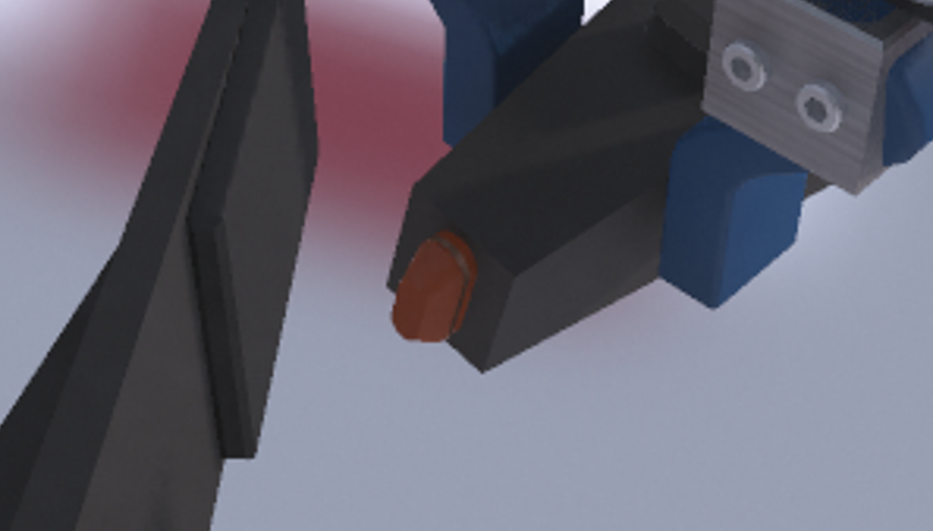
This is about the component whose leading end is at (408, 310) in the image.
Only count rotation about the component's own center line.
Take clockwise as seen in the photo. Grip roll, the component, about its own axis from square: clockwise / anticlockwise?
Clockwise
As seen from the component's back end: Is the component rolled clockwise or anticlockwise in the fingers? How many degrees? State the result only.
Anticlockwise, 13 degrees
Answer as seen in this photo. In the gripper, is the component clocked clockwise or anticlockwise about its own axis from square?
Clockwise
